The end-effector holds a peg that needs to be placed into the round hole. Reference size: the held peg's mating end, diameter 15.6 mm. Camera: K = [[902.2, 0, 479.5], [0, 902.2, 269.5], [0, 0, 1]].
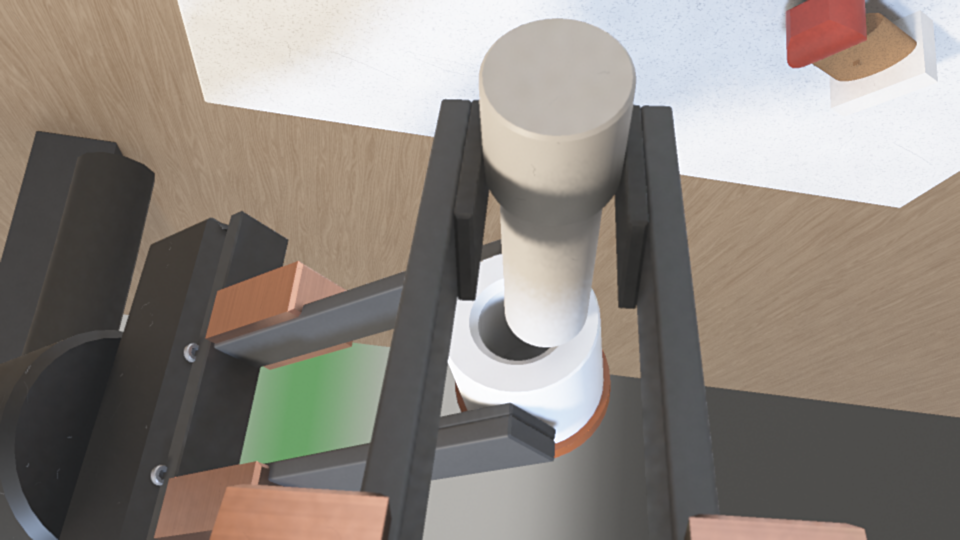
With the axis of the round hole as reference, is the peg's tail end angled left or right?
right
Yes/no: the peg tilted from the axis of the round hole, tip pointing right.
no
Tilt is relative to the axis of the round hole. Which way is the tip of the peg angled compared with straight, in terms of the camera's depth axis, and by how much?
Away from the camera, 3.5°
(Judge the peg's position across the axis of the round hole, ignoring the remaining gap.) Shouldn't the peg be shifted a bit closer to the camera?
No
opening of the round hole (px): [518, 319]
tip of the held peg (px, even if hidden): [546, 311]
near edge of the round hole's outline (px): [525, 356]
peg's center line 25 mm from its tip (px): [549, 247]
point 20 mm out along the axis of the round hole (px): [507, 266]
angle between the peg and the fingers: 72.0 deg
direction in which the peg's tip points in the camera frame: [0.04, 0.47, 0.88]
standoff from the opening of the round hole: 3 mm
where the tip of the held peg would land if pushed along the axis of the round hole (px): [547, 320]
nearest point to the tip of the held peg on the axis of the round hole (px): [516, 310]
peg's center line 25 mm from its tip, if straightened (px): [535, 241]
